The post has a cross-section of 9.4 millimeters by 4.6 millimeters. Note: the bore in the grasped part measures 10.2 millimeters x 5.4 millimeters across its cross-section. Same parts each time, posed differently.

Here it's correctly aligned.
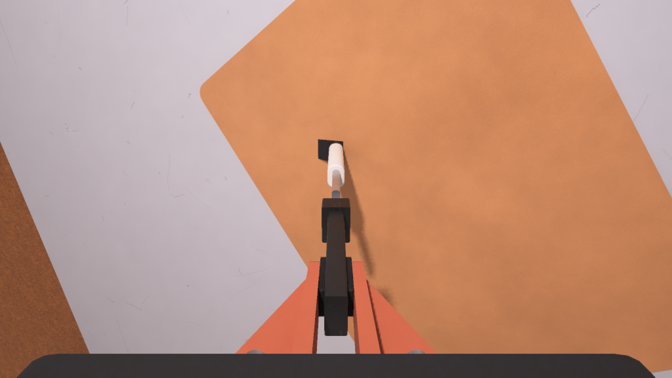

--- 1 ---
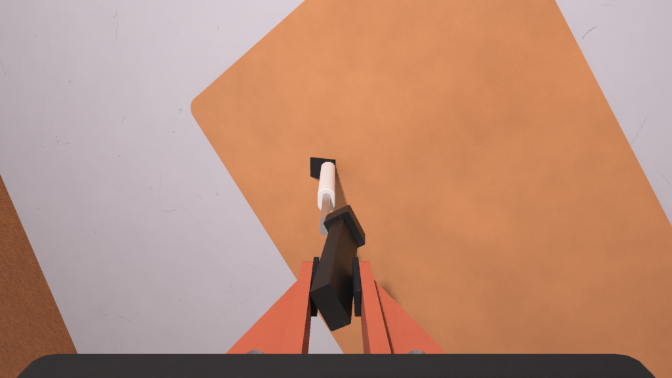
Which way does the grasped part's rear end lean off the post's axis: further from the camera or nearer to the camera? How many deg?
6.2° nearer
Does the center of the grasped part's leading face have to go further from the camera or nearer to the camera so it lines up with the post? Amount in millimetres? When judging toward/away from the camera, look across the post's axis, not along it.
6.9 mm further
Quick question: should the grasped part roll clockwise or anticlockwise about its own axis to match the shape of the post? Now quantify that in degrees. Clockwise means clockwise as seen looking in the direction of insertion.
27.6° clockwise
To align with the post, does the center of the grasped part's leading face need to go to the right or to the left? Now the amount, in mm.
10.7 mm left
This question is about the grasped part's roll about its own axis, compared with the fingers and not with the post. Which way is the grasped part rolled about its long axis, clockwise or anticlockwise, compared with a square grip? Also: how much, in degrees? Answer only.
27.4° anticlockwise

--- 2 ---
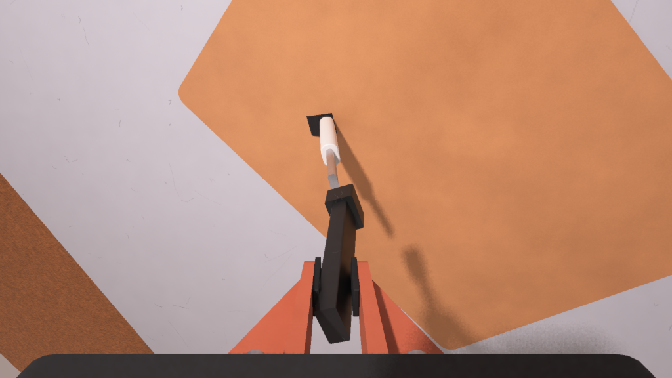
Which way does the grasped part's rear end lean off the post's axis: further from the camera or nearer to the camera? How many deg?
0.4° further
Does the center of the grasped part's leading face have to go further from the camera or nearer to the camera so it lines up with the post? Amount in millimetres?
0.2 mm further
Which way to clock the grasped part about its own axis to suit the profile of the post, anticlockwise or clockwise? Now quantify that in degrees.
6.0° clockwise
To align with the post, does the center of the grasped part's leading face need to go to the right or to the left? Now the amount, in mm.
4.8 mm left
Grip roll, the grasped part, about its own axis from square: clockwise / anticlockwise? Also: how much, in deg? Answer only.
19.4° anticlockwise

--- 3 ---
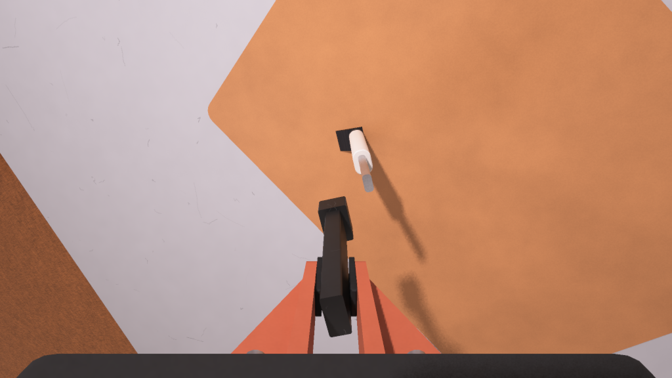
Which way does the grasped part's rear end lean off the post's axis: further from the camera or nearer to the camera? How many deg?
0.0°
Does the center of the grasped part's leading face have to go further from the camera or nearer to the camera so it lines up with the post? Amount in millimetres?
10.7 mm nearer
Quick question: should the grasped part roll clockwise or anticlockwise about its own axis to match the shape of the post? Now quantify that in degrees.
1.1° anticlockwise
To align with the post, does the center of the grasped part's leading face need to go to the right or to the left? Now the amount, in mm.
17.4 mm right
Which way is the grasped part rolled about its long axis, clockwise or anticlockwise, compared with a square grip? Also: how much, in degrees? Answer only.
12.6° anticlockwise

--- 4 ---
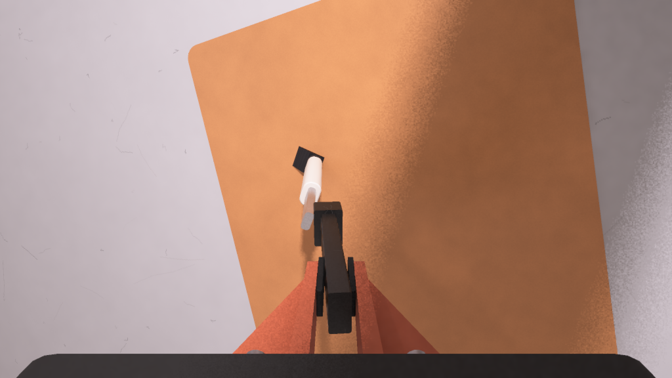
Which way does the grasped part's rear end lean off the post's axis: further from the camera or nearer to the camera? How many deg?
1.6° nearer
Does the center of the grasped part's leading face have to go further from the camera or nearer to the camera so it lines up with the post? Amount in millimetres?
2.0 mm further
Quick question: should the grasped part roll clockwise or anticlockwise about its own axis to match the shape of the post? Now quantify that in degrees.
19.9° clockwise
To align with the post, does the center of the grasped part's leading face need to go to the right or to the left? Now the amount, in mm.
9.6 mm left
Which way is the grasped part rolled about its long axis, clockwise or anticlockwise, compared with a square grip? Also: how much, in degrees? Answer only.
0.1° anticlockwise

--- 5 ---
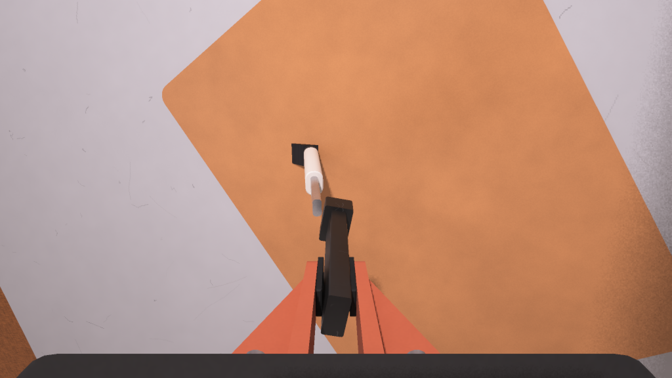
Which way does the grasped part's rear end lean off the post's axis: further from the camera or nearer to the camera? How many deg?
1.0° nearer
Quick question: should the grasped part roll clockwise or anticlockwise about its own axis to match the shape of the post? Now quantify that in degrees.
10.4° anticlockwise
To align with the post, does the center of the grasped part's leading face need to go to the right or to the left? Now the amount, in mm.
8.6 mm left
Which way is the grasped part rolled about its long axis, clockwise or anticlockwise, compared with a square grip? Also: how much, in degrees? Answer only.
10.4° clockwise

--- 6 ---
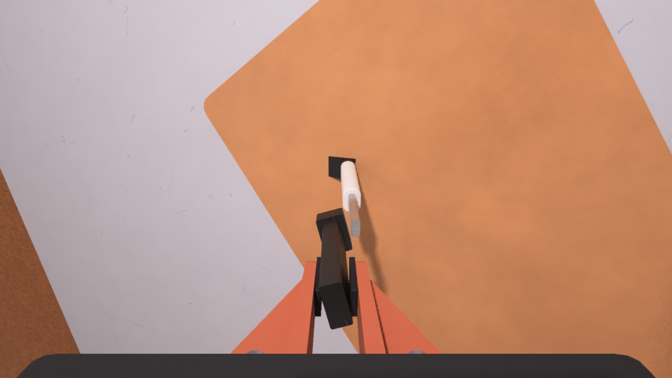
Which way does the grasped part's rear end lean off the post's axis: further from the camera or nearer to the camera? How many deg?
7.7° nearer
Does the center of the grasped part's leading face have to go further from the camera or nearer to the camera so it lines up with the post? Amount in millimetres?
3.6 mm further
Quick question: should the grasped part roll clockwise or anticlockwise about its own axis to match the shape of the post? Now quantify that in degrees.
14.9° clockwise
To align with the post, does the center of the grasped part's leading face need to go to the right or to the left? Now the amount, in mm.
10.6 mm right
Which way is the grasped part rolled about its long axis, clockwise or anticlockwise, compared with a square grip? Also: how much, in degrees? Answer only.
15.0° anticlockwise

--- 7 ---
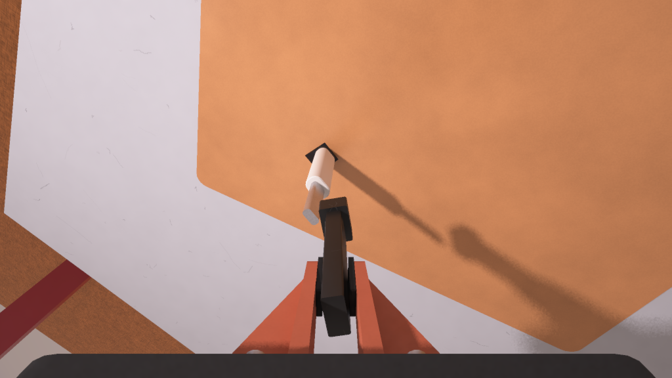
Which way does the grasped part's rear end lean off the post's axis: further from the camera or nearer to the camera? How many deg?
2.7° nearer
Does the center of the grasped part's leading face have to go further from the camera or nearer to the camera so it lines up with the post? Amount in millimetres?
4.3 mm further
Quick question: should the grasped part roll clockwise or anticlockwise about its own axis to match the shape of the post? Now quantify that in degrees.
28.3° anticlockwise
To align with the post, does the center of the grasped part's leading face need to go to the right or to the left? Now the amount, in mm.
11.9 mm left
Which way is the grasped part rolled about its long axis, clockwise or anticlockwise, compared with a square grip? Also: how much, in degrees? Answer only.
9.7° anticlockwise
